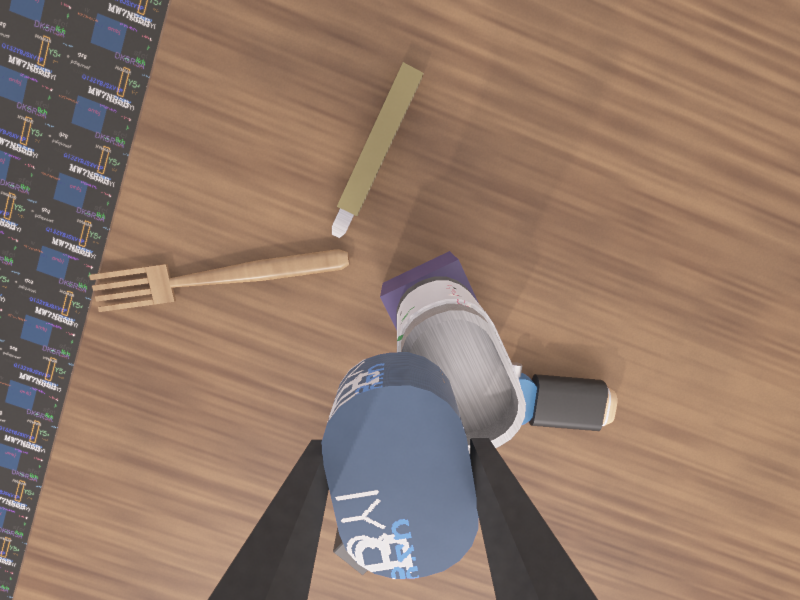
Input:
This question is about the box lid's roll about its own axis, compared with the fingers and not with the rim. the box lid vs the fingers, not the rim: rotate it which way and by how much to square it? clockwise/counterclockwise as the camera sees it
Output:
clockwise, 9°

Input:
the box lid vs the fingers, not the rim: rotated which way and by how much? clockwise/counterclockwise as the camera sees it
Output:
counterclockwise, 9°

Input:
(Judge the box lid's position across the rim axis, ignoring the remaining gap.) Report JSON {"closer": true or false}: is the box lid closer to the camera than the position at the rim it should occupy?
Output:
{"closer": false}

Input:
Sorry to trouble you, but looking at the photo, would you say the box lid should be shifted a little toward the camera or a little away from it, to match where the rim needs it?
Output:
toward

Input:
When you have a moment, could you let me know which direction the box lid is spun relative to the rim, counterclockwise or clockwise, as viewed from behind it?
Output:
Clockwise

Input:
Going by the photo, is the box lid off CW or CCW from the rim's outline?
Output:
It's off 16° CW.

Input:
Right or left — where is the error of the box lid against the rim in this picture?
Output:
Left

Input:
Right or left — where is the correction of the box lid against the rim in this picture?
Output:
Right

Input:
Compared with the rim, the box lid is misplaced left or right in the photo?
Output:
Left
